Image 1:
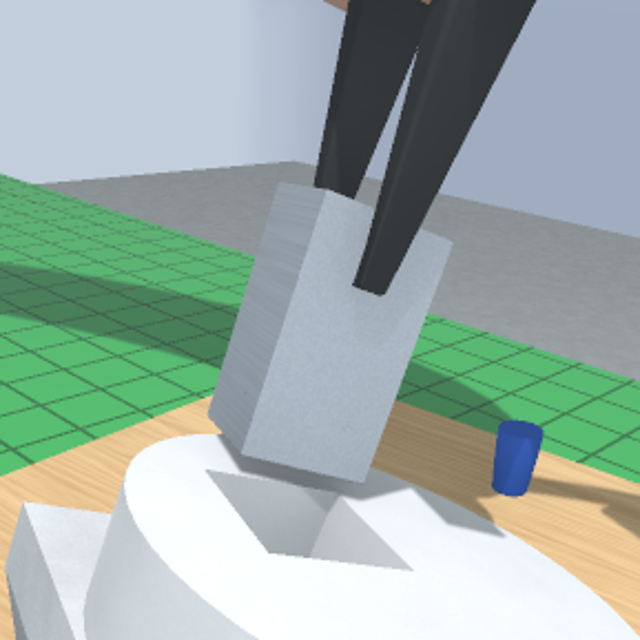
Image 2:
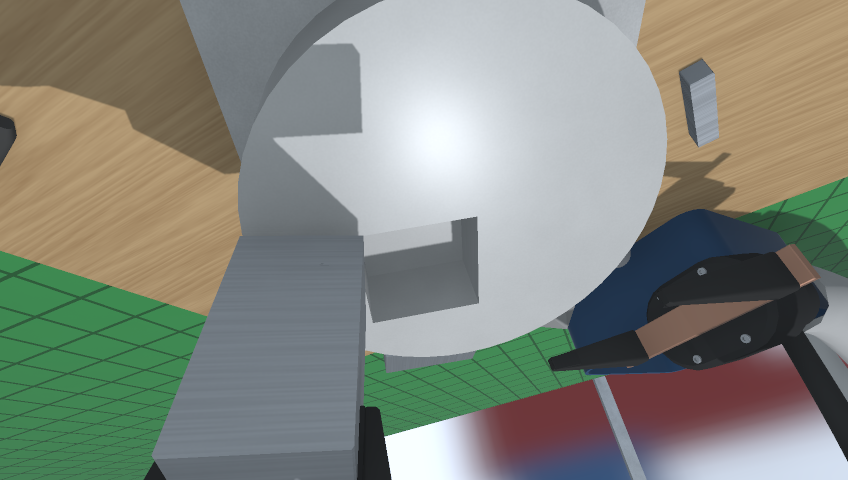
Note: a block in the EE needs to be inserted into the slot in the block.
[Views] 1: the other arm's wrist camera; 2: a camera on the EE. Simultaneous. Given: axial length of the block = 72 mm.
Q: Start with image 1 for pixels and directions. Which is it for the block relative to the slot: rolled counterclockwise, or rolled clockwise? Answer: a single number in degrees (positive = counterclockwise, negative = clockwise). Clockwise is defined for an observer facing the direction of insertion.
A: -8
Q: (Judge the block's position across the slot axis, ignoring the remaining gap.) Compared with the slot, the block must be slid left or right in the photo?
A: Right
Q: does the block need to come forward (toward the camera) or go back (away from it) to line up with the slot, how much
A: forward, 39 mm
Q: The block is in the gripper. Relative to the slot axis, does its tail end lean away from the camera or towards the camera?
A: away
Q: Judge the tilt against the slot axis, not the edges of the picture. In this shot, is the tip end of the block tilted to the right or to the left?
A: It's tilted to the right.
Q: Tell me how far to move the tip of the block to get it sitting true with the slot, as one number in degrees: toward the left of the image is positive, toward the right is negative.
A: 3°
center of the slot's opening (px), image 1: (306, 519)
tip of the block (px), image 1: (282, 449)
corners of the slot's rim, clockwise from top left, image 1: (203, 468), (336, 492), (414, 571), (268, 553)
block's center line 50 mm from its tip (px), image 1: (337, 286)
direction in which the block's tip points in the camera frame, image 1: [-0.33, 0.90, 0.28]
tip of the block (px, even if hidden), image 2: (308, 279)
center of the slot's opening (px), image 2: (421, 273)
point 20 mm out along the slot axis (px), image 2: (431, 312)
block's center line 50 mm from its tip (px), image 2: (285, 409)
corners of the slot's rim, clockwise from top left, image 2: (352, 237), (477, 216), (478, 303), (372, 323)
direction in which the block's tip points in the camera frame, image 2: [-0.08, -0.61, 0.79]
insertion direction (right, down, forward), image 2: [-0.17, -0.60, 0.78]
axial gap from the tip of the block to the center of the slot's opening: 4 mm
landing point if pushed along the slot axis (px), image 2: (309, 272)
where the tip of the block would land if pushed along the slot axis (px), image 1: (278, 459)
